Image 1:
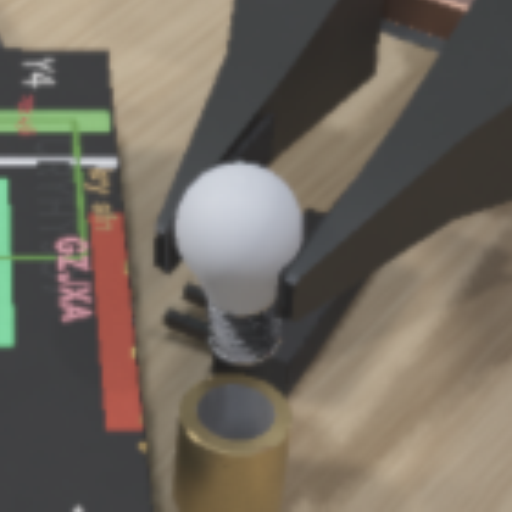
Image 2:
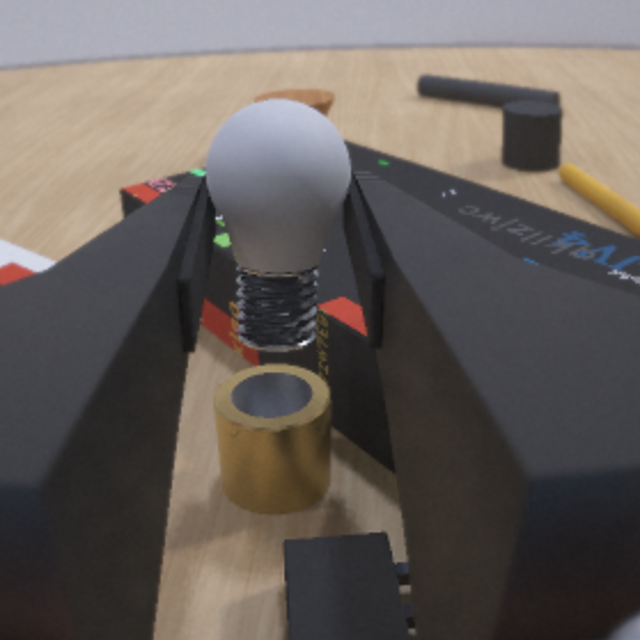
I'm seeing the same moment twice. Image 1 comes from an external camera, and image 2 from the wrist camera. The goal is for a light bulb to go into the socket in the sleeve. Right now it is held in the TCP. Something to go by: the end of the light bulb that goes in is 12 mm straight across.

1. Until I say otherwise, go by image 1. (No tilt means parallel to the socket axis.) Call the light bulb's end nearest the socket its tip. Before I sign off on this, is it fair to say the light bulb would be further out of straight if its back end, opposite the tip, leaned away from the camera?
No

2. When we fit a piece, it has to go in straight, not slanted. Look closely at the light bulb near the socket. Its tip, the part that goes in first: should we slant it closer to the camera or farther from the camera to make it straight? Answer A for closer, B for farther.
A

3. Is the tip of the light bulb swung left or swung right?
It's swung right.

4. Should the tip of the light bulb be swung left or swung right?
It should be swung left.

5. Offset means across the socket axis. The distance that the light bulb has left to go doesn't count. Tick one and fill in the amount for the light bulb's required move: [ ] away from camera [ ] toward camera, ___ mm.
Toward camera, 3.7 mm

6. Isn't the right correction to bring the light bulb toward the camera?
Yes

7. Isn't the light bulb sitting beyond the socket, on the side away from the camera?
Yes
